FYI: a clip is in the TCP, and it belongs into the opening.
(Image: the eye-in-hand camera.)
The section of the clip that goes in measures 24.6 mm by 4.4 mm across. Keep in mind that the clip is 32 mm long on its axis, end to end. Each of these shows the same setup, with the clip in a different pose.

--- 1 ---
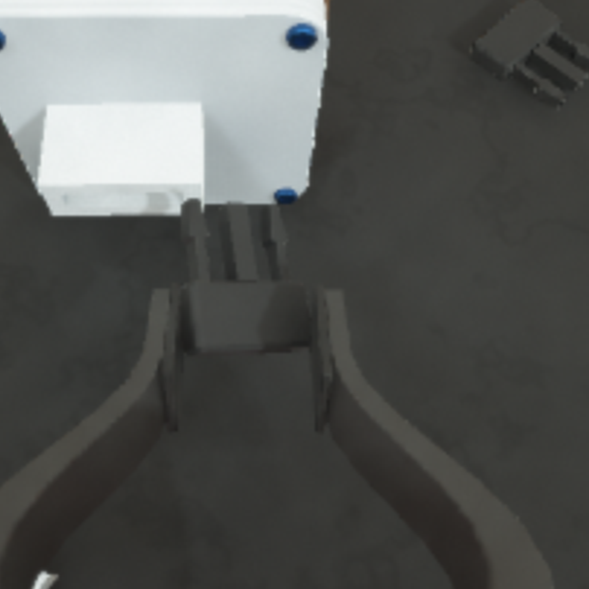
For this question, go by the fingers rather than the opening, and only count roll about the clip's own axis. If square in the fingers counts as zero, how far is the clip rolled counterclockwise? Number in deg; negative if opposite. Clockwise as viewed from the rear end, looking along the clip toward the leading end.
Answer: -32
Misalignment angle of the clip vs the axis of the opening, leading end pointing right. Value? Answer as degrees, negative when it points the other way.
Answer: -8
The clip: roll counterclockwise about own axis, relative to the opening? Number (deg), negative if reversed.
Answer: -31
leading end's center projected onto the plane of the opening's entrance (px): (231, 195)
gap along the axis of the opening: 2.4 mm

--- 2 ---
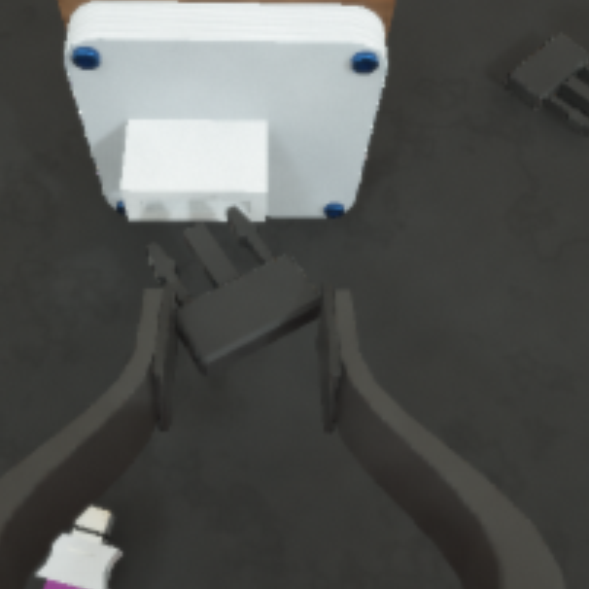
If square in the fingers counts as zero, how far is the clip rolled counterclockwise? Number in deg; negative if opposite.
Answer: 2
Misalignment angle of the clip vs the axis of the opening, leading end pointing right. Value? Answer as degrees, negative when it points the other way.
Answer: -30
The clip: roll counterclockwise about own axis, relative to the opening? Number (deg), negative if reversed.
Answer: 0
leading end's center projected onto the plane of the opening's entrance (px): (194, 189)
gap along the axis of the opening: 10.9 mm
